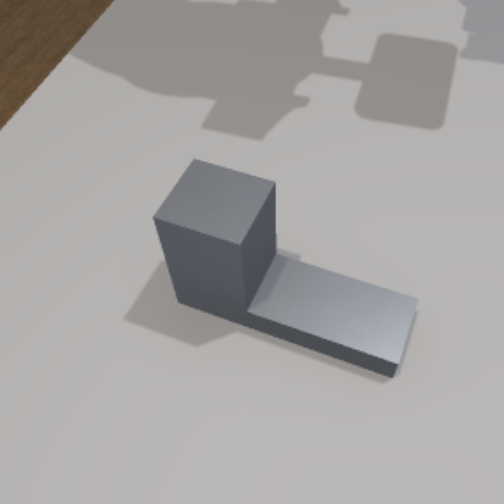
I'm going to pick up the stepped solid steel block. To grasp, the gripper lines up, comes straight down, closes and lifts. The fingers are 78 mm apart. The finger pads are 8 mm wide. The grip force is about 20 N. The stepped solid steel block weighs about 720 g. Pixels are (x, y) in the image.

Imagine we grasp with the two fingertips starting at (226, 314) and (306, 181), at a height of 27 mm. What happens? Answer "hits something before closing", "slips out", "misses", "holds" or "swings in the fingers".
holds
